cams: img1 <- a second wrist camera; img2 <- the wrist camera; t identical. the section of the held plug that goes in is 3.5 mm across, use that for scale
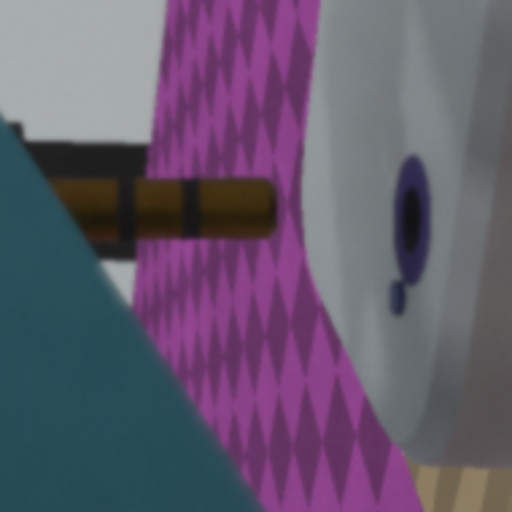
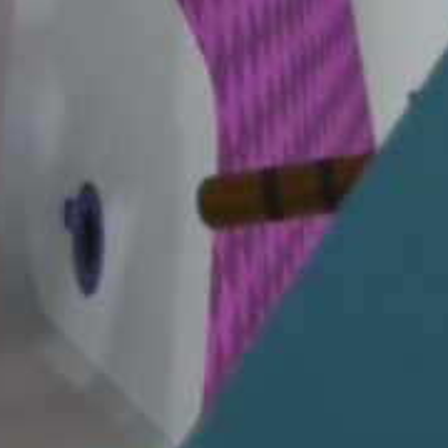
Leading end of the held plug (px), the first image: (276, 207)
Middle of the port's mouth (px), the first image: (412, 220)
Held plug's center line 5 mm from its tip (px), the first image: (184, 208)
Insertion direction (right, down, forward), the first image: [1.00, 0.03, -0.03]
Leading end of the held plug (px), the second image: (201, 205)
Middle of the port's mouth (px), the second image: (88, 239)
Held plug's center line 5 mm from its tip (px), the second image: (280, 193)
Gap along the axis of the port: 7 mm
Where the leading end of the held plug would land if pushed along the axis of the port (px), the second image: (89, 208)
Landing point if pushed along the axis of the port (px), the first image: (402, 211)
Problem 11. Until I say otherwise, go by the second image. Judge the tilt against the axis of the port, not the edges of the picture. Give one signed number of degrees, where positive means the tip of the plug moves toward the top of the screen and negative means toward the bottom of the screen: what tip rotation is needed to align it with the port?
7
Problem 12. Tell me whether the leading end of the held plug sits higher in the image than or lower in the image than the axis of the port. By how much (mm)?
Higher, 2 mm
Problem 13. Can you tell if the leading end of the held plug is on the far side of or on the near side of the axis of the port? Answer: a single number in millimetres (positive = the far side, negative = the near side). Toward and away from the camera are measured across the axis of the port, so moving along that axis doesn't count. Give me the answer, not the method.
0
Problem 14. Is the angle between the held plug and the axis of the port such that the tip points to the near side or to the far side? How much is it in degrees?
Far side, 3 degrees
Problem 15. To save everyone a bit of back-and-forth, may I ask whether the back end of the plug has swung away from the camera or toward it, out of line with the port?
Toward
